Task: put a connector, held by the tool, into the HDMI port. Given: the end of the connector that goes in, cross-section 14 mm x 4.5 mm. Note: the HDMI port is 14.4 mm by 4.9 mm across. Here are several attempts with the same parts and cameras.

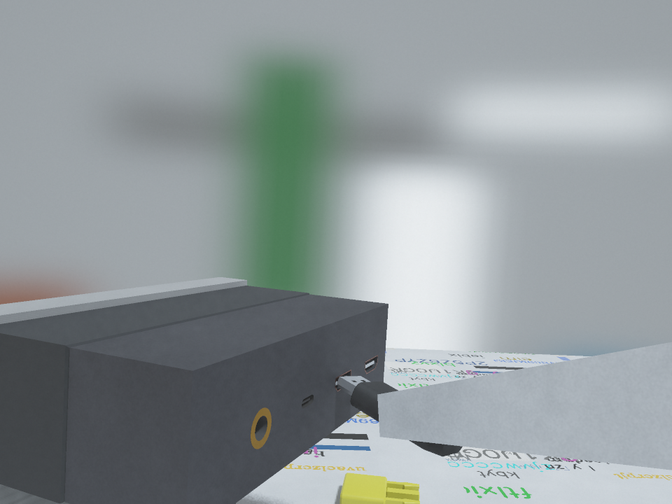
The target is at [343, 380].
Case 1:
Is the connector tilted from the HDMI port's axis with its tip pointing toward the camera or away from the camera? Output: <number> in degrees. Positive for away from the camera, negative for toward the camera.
10.7
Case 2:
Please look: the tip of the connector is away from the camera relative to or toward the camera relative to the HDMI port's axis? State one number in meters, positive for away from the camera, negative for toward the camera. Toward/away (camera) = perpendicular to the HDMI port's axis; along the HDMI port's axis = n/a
0.000
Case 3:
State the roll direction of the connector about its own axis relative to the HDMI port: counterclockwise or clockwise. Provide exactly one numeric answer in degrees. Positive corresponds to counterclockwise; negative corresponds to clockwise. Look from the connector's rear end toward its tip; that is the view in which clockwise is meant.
-7.8
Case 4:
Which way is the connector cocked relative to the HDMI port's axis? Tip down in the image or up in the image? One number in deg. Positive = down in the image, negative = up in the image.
-17.3
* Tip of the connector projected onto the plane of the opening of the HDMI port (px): [343, 380]
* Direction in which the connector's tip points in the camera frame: [-0.74, -0.32, 0.59]

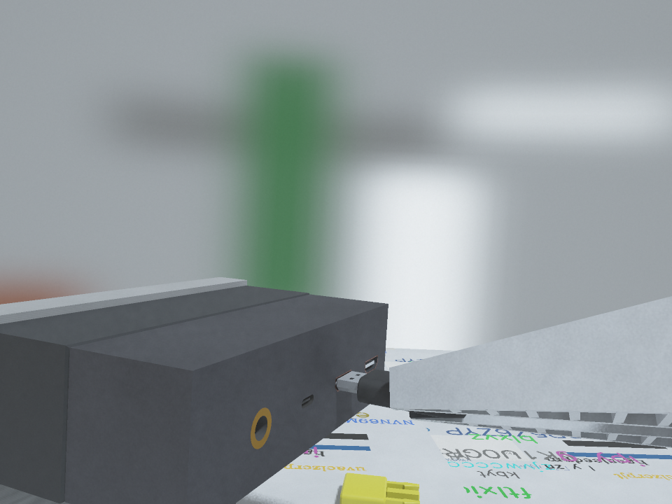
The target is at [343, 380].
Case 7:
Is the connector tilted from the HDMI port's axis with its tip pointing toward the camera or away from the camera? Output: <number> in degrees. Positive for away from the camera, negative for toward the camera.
0.0
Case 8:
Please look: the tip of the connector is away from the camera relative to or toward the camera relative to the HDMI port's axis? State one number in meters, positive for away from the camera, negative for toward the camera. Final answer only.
0.000
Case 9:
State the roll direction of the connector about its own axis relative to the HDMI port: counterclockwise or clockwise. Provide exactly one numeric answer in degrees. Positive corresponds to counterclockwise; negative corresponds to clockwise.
0.0
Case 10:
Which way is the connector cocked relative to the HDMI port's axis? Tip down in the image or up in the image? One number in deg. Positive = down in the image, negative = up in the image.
0.0
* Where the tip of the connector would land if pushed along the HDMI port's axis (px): [343, 380]
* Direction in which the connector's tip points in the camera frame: [-0.91, -0.08, 0.40]

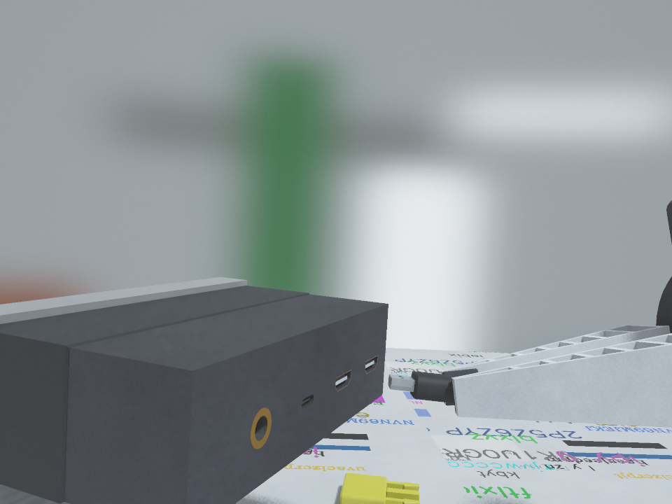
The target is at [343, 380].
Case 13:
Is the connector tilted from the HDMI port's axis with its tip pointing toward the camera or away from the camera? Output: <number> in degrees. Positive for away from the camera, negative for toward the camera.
-21.4
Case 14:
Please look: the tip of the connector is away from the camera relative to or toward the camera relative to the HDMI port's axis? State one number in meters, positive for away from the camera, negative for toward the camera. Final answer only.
0.014
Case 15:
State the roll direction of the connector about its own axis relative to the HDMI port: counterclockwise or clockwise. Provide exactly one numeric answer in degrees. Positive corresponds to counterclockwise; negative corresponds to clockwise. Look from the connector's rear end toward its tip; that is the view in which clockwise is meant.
-9.7
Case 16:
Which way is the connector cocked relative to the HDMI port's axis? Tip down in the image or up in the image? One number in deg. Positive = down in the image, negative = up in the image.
3.4
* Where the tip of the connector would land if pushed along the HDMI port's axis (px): [357, 376]
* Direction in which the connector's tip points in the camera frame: [-0.99, -0.11, 0.03]

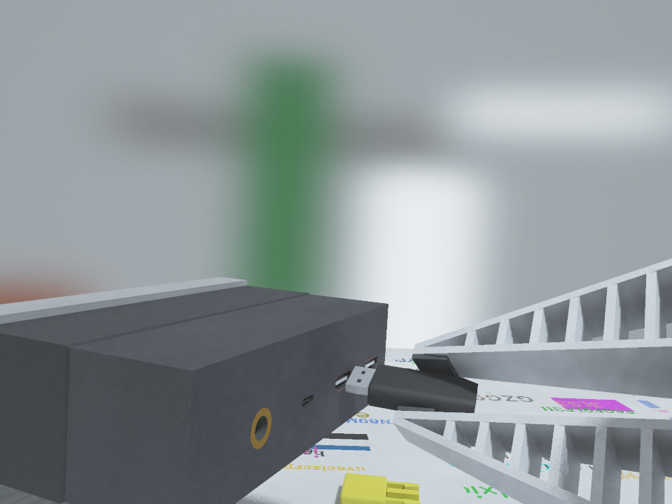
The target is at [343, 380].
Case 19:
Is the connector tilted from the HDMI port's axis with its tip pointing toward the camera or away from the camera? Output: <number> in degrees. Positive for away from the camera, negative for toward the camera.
-8.2
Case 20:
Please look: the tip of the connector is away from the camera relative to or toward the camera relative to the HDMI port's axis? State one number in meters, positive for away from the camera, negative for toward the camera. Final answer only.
0.002
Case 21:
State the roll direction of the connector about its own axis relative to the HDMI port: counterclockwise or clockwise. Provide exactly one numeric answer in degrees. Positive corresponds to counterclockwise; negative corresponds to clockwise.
15.3
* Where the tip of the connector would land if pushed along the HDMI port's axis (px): [345, 379]
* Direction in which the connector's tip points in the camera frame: [-0.96, -0.11, 0.26]

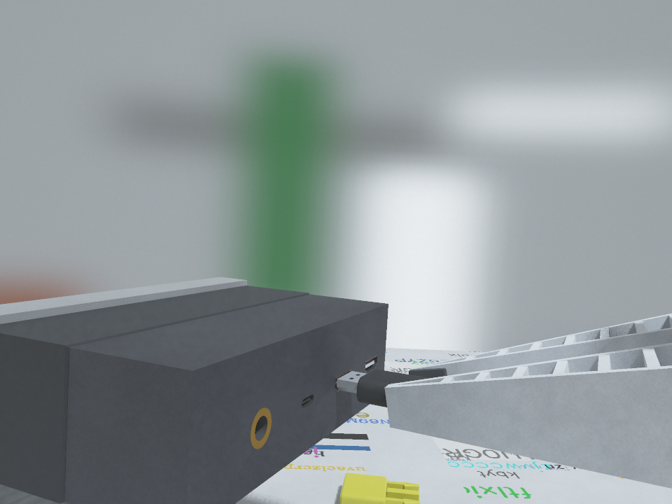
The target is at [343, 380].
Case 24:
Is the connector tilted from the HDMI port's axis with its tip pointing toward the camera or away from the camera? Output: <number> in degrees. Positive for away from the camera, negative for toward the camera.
0.5
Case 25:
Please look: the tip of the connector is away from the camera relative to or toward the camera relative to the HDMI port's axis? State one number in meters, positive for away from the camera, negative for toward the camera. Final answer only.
0.000
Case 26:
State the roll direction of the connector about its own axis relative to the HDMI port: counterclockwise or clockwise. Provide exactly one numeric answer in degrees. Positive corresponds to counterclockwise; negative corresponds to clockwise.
0.0
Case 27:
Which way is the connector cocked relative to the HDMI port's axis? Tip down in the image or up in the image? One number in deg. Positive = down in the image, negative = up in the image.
-0.1
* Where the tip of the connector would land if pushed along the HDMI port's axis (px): [343, 380]
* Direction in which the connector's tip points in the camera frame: [-0.91, -0.08, 0.40]

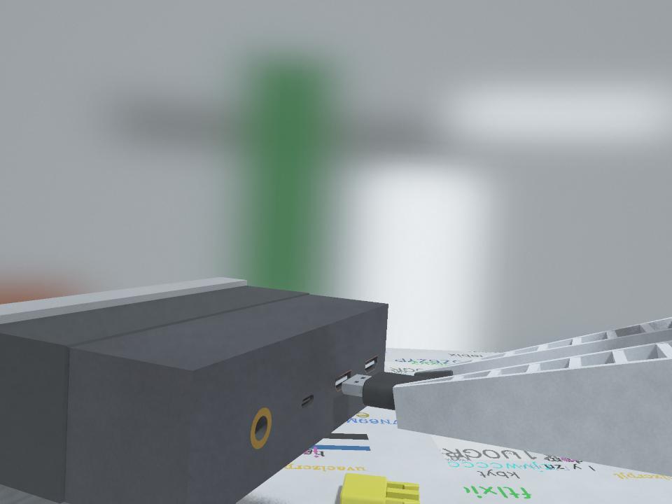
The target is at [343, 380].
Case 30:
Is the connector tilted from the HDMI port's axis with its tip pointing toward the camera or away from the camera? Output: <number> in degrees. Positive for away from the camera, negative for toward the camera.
1.3
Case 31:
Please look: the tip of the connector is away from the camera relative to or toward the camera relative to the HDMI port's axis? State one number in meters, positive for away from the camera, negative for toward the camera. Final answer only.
-0.003
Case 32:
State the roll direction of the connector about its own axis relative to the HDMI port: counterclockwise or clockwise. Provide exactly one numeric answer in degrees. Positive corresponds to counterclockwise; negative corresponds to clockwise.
0.6
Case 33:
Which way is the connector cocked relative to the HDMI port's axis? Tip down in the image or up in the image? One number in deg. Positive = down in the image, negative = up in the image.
1.7
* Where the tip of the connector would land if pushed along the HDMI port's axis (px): [340, 382]
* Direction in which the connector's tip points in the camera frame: [-0.91, -0.05, 0.41]

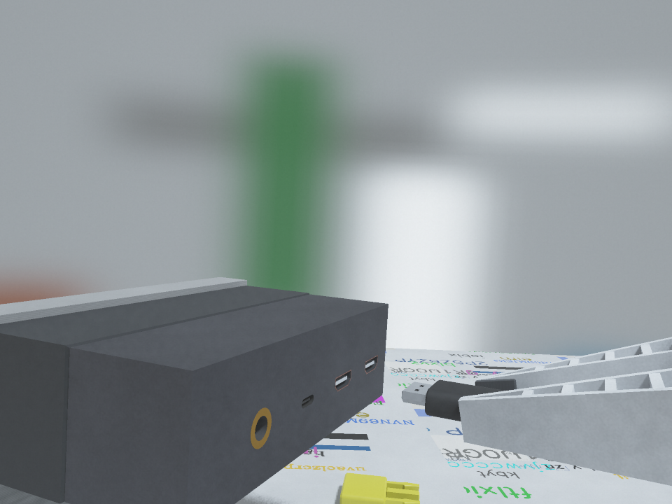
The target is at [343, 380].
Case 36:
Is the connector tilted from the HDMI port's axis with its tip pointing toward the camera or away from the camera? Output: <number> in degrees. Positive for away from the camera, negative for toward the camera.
0.0
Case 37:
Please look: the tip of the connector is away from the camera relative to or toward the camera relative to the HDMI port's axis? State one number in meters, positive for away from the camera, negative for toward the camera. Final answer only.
0.000
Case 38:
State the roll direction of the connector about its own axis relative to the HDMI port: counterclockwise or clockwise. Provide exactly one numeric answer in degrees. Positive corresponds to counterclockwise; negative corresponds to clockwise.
0.0
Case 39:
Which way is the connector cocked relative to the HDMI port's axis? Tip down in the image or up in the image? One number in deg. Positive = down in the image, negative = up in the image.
0.0
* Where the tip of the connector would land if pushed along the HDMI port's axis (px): [343, 380]
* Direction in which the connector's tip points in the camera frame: [-0.91, -0.08, 0.40]

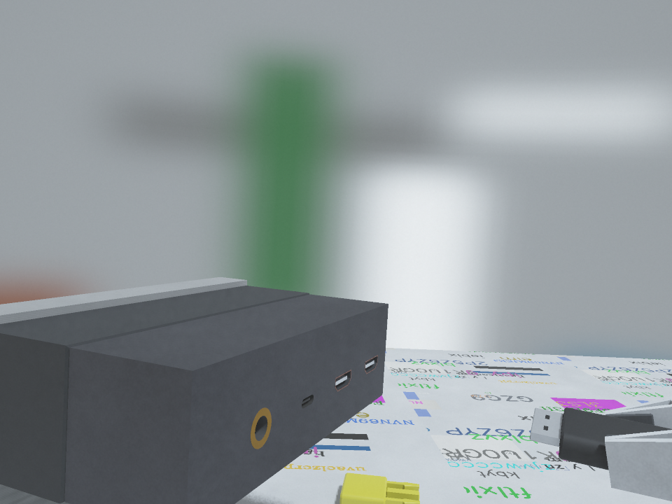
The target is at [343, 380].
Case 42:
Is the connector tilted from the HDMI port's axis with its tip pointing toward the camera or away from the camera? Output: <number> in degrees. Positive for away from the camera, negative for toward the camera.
-3.2
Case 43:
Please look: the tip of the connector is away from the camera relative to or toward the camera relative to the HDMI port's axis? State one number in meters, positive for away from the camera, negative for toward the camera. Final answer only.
-0.003
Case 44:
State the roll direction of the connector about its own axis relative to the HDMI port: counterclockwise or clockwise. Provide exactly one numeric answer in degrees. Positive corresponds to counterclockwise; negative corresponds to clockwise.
17.3
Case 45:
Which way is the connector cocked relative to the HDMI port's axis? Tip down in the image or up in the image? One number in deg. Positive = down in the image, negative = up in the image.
-2.1
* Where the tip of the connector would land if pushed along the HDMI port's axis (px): [339, 390]
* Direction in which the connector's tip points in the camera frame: [-0.93, -0.13, 0.35]
